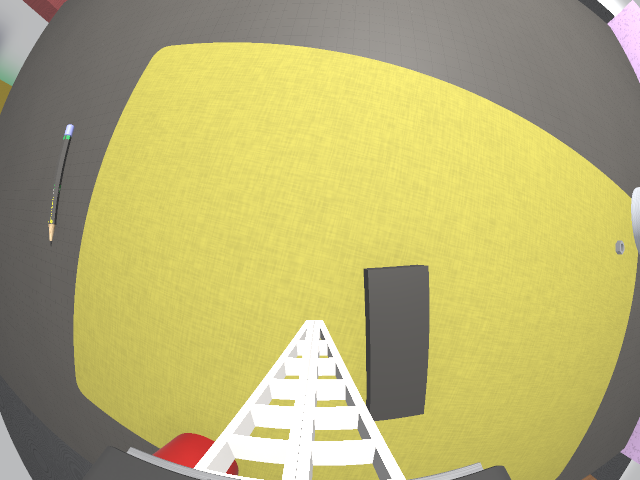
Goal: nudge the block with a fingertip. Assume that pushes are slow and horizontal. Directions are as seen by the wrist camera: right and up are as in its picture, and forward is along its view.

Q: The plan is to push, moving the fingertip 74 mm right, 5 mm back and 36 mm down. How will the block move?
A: It slides, and turns counterclockwise by about 40° (seen from above).

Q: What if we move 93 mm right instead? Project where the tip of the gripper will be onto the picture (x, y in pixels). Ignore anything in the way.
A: (460, 316)

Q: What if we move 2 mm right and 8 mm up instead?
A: (318, 311)
